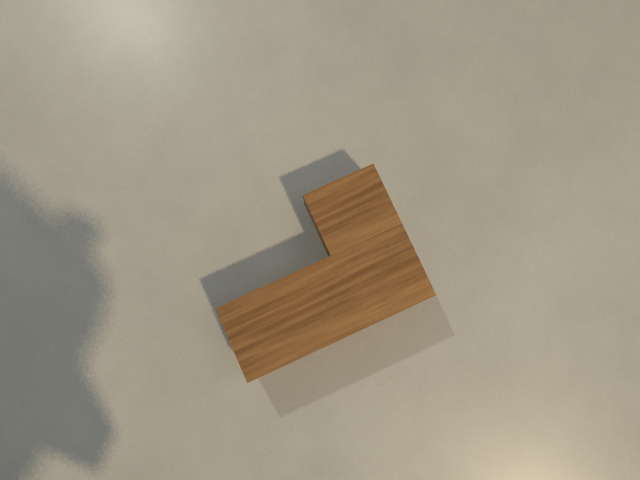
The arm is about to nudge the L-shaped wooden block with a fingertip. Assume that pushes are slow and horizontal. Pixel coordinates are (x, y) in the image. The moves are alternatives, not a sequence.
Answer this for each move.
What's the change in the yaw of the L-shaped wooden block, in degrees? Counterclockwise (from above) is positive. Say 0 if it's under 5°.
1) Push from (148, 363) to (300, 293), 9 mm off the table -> 0
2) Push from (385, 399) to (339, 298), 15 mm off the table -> 0
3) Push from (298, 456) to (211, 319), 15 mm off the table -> -33
